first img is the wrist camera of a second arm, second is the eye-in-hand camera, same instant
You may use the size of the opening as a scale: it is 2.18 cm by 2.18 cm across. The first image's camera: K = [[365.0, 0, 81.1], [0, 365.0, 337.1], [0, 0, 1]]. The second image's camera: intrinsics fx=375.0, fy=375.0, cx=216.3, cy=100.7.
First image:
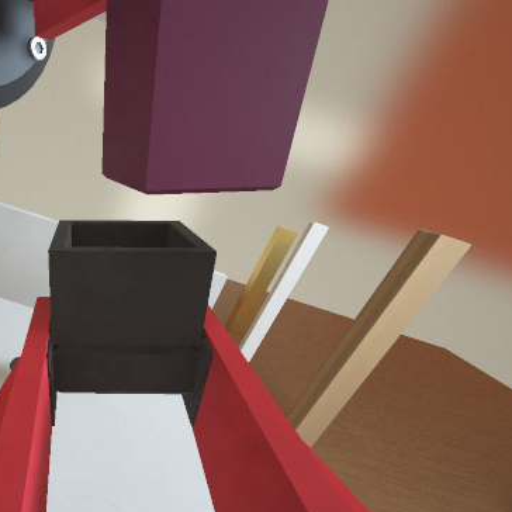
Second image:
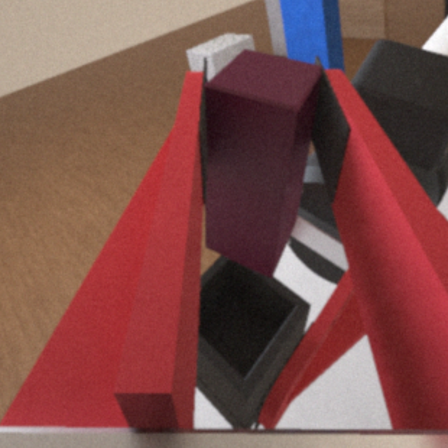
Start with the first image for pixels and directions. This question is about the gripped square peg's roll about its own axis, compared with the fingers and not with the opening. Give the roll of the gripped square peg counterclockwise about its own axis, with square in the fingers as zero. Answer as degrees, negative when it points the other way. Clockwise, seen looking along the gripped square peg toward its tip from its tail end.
-27
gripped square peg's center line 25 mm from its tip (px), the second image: (258, 170)
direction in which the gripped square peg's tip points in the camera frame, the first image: [0.00, 0.87, 0.50]
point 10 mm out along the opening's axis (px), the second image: (238, 288)
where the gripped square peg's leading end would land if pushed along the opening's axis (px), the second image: (250, 258)

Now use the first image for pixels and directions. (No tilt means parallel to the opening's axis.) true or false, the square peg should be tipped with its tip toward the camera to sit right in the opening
true

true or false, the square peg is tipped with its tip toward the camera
false

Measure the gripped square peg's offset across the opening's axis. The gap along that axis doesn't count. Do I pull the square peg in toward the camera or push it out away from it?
Push it out away from the camera, 13 mm.

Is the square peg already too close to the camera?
Yes
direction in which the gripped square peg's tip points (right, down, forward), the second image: [-0.01, 0.84, 0.54]
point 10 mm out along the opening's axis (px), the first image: (127, 177)
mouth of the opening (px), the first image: (124, 233)
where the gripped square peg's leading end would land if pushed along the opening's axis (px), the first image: (172, 251)
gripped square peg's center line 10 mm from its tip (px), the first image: (190, 104)
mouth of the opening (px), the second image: (237, 309)

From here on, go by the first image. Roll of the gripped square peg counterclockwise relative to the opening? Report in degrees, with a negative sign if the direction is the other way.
14
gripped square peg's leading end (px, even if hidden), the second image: (251, 236)
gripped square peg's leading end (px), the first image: (180, 183)

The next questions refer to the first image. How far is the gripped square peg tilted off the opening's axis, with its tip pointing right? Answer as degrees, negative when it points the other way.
0

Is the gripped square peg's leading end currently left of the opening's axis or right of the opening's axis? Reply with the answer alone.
right

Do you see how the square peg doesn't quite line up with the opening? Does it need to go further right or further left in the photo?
It needs to go further left.

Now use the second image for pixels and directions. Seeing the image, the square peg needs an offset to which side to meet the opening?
The left

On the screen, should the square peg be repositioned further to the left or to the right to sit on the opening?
It should be repositioned further to the left.

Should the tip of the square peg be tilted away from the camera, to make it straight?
Yes

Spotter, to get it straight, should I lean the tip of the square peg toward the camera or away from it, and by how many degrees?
Away from the camera, 2°
